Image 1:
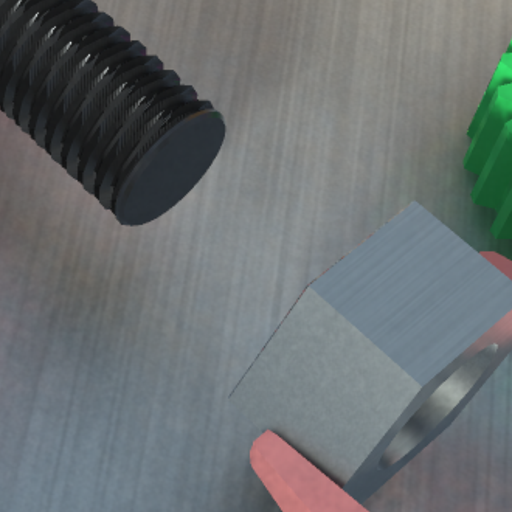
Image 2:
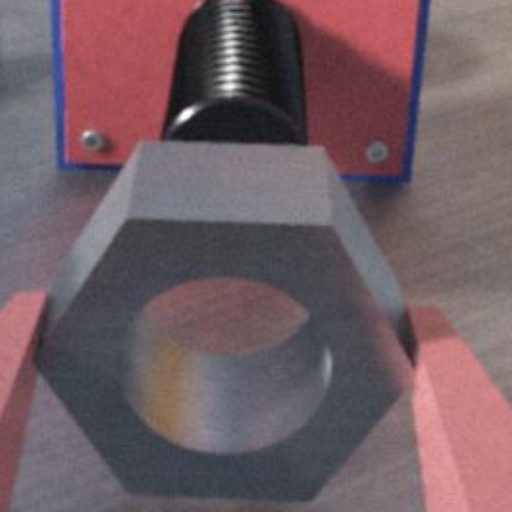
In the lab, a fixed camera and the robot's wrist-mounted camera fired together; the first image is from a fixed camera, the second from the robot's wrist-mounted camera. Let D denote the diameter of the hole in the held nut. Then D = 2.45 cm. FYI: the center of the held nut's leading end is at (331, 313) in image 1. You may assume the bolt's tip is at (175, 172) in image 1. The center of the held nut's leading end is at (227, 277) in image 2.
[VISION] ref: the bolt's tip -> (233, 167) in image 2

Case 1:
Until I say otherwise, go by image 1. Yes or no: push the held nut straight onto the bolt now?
Yes. It's lined up and straight, so push it straight on.
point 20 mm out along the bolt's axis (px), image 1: (267, 255)
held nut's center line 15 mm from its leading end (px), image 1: (408, 382)
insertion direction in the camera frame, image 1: [-0.64, -0.64, 0.42]
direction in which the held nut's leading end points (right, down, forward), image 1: [-0.65, -0.64, 0.41]
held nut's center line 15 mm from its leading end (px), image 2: (225, 342)
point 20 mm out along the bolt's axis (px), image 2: (229, 229)
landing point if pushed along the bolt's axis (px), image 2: (233, 167)
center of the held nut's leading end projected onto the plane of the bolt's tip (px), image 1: (175, 172)
